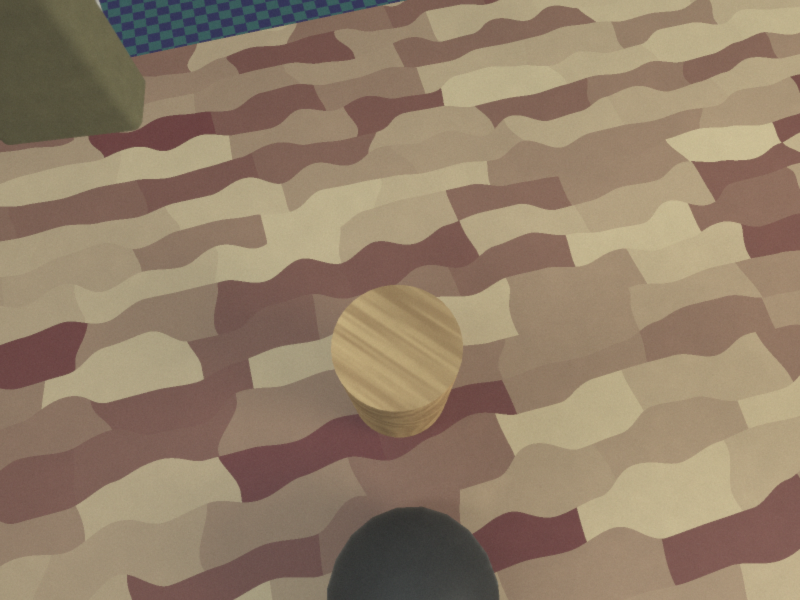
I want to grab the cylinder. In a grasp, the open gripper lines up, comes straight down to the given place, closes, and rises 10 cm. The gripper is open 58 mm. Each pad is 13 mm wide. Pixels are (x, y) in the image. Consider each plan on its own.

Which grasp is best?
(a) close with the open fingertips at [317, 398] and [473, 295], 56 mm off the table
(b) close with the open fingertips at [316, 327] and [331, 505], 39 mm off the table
(a)
